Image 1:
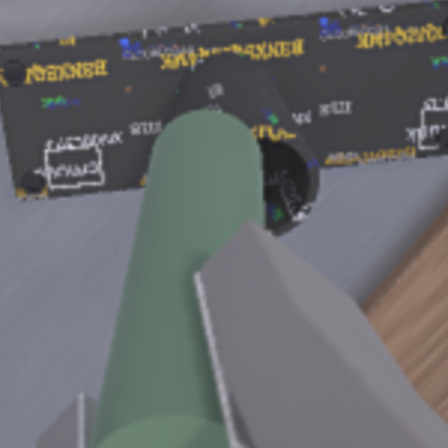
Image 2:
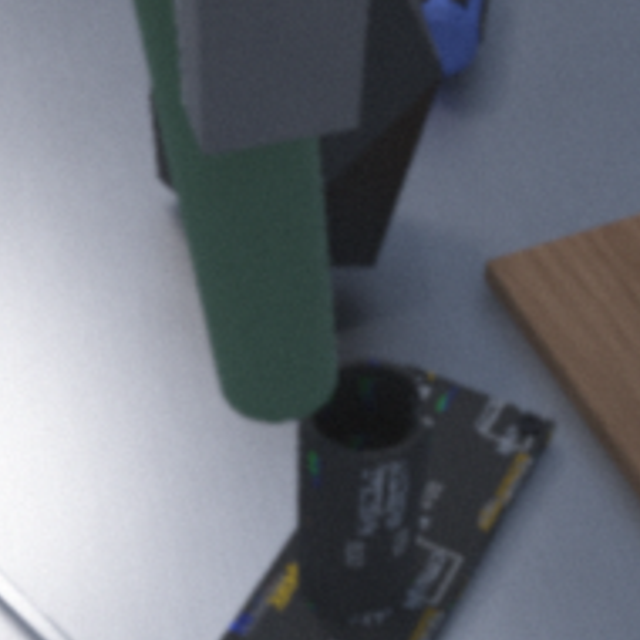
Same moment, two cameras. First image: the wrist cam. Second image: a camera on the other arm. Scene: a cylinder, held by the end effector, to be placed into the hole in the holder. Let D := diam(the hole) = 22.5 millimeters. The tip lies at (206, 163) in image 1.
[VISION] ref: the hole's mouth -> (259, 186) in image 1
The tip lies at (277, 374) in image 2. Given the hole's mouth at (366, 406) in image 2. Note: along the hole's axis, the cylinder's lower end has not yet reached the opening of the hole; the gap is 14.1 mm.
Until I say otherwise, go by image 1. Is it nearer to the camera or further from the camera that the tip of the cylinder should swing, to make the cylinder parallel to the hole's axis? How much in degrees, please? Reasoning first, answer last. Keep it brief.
Tip at (206, 163)
50 mm back along its center line: (196, 282)
If it were straight, that would be at (242, 284)
The difference has a component of 15.7 px nearer to the camera
At about 5.6 px/mm, that's 15.7 / 5.6 = 2.8 mm
Its rear end leans asin(2.8 / 50) = 3° that way, so its tip points further from the camera
Final answer: nearer, 3 degrees
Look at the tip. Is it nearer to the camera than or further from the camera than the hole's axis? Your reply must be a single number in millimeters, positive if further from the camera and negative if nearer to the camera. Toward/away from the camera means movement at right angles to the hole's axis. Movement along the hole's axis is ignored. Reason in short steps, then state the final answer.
Image 1: tip at (206, 163), hole at (259, 186)
Image 2: tip at (277, 374), hole at (366, 406)
Let g be the gap along the axis, d the offset away from image 1's camera, and s the offset to the right in image 1
s ≈ -8.7 mm
In image 1 it looks -8.3 mm out along the axis: 0.43 g + 0.9 d + 0.04 s = -8.3
In image 2 it looks 4.8 mm out along the axis: 0.67 g - 0.11 d + 0.73 s = 4.8
Solving: g = 14.1 mm, d = -15.6 mm
Final answer: -15.6
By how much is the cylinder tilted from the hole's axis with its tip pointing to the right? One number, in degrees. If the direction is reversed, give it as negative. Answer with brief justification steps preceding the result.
Tip at (206, 163)
50 mm back along its center line: (196, 282)
If it were straight, that would be at (242, 284)
The difference has a component of 42.3 px to the left
At about 6.44 px/mm, that's 42.3 / 6.44 = 6.6 mm
Its rear end leans asin(6.6 / 50) = 8° that way, so its tip points to the right
Final answer: 8
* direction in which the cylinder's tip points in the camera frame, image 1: [0.05, -0.51, 0.86]
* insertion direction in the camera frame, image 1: [-0.10, -0.52, 0.85]
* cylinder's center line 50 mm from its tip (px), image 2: (245, 166)
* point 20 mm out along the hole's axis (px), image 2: (372, 330)
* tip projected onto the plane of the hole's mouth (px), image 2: (278, 425)
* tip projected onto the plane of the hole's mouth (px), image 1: (198, 137)
